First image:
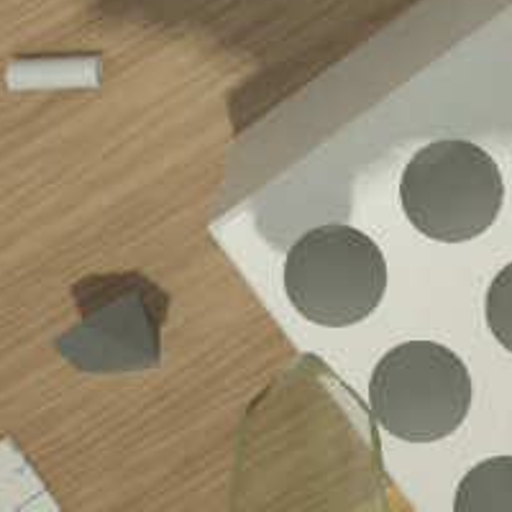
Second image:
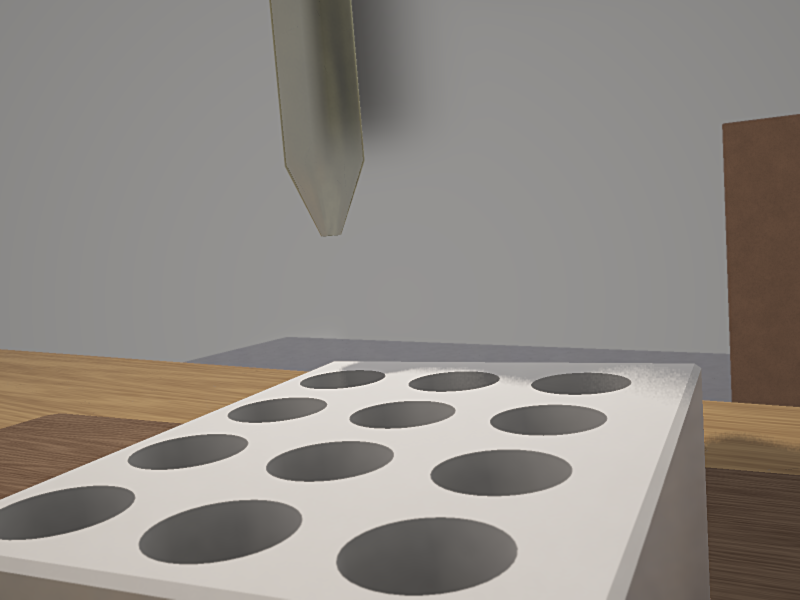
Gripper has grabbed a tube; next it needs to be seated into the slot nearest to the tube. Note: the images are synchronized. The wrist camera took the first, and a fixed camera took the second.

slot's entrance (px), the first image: [335, 276]
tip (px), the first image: [308, 367]
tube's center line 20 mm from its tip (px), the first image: [308, 439]
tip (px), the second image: [331, 235]
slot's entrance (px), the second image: [342, 379]
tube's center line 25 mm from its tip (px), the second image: [323, 152]
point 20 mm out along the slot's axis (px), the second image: [337, 313]
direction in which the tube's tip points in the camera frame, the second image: [0.08, 0.99, 0.11]
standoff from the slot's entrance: 43.1 mm
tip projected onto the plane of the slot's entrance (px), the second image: [343, 374]
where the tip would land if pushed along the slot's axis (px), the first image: [307, 262]
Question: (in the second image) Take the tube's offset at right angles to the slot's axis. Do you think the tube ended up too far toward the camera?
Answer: No
